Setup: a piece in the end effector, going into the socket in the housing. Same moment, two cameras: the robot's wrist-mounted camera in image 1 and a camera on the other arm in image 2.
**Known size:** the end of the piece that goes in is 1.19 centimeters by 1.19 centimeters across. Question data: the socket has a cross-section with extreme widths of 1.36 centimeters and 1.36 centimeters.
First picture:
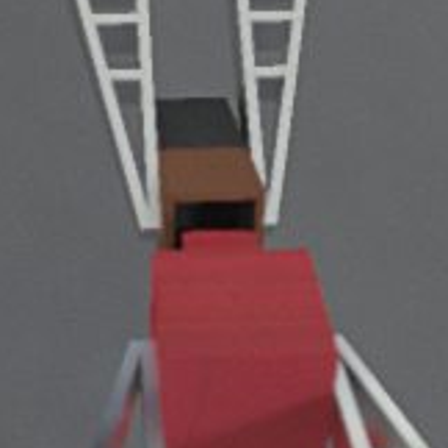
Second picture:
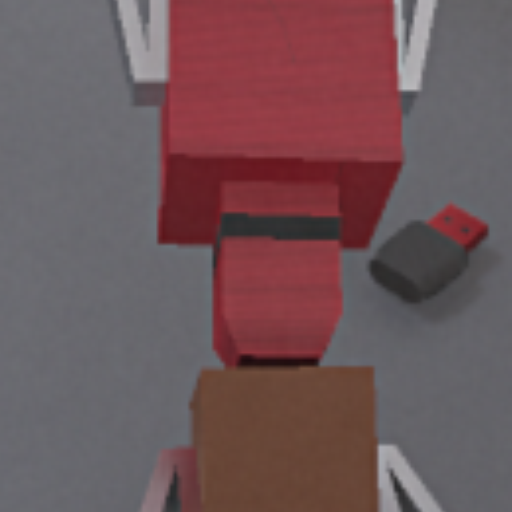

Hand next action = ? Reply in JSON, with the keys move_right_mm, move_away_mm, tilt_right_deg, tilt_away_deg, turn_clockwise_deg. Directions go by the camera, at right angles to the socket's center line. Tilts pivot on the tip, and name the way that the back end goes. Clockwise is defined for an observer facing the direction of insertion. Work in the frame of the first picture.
{"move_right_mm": 0.4, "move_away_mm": -1.5, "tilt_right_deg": 4, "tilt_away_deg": -5, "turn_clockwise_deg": 0}

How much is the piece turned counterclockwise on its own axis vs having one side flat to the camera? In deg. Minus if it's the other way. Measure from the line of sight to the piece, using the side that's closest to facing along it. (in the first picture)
-11

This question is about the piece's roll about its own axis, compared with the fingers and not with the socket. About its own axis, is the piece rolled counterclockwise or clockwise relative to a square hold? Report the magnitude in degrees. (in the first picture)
0 degrees
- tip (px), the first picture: (215, 251)
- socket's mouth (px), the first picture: (214, 238)
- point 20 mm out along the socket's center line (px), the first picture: (232, 297)
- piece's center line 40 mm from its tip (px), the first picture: (243, 410)
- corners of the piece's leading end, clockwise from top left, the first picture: (192, 231), (241, 230), (238, 271), (191, 272)
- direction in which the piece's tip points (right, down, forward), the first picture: [-0.03, -0.44, 0.90]
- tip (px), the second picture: (275, 368)
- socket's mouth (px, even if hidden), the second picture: (278, 384)
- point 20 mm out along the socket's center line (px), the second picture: (271, 193)
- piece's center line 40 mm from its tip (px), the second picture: (271, 21)
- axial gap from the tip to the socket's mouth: 2.0 mm
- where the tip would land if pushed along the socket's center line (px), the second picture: (276, 387)
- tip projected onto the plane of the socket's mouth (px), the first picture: (214, 246)
